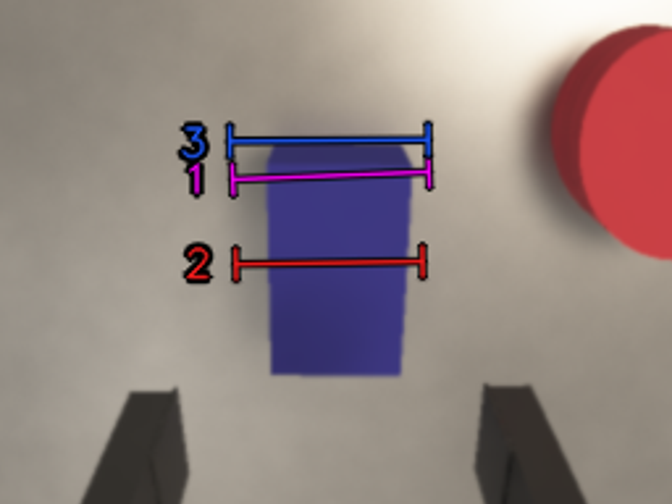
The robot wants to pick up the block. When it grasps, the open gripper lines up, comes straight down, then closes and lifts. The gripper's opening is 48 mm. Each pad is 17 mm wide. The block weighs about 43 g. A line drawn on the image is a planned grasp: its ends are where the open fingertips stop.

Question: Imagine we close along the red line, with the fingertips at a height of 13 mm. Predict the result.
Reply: It's held firmly, and lifts cleanly.
